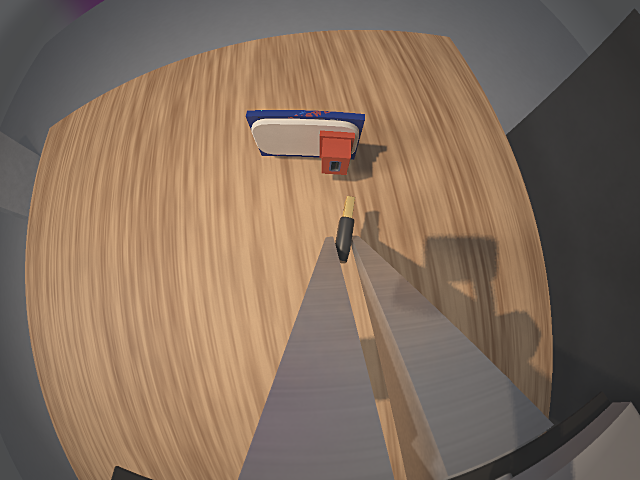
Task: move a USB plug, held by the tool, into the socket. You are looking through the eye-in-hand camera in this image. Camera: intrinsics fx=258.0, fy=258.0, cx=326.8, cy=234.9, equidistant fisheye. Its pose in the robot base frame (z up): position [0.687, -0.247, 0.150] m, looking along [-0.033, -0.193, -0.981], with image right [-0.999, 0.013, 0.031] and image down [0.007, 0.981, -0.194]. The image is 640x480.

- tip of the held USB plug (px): (349, 199)
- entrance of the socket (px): (335, 166)
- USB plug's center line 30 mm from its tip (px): (341, 253)
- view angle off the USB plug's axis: 70°
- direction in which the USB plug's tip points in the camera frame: [0.17, -0.97, 0.19]
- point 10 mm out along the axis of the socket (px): (334, 180)
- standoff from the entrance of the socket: 26 mm
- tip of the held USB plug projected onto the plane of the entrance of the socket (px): (350, 157)
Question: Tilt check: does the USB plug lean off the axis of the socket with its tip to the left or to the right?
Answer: right
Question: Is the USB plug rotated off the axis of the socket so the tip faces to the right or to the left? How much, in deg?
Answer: right, 7°
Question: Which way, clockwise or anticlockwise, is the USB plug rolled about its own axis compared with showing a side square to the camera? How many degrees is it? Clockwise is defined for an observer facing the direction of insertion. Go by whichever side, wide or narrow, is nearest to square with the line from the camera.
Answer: clockwise, 5°
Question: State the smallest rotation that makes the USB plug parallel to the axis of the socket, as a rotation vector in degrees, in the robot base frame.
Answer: [0, 0, 7]
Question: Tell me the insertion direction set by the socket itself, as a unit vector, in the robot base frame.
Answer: [-0.06, -1.00, 0.00]
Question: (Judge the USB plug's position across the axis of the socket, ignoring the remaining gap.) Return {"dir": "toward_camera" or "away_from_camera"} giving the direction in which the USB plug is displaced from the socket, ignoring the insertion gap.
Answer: {"dir": "toward_camera"}
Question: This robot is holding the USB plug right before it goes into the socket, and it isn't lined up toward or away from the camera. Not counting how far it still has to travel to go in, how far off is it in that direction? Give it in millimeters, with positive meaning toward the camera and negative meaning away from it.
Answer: +12 mm
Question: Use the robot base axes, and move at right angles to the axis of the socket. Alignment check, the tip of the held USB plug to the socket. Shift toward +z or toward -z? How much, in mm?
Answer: -z, 13 mm
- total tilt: 7°
